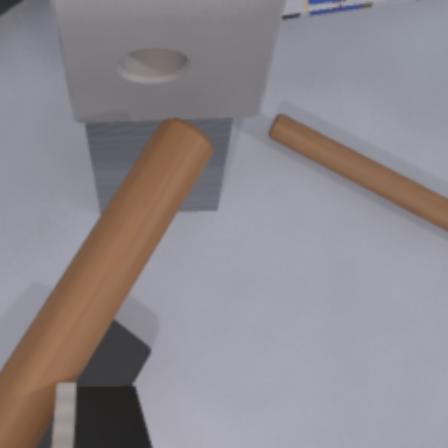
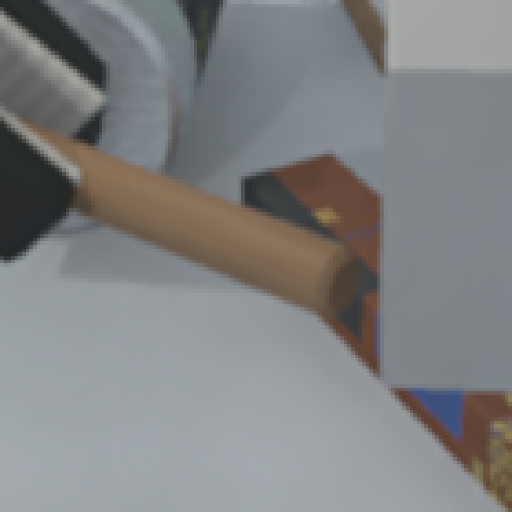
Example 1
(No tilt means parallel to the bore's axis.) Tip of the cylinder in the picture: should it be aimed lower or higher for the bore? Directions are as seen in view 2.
higher
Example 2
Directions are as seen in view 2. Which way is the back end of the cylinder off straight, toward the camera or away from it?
Away from the camera, by 29.5°.
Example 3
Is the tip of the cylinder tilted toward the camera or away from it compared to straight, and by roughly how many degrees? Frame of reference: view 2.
Toward the camera, 29.5°
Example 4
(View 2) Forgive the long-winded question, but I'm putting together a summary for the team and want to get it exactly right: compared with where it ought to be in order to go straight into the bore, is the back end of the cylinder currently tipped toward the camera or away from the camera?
Away
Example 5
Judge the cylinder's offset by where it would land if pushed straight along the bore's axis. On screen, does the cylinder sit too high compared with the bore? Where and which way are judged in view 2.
No
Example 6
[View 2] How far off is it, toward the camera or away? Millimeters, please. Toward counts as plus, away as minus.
-2.2 mm
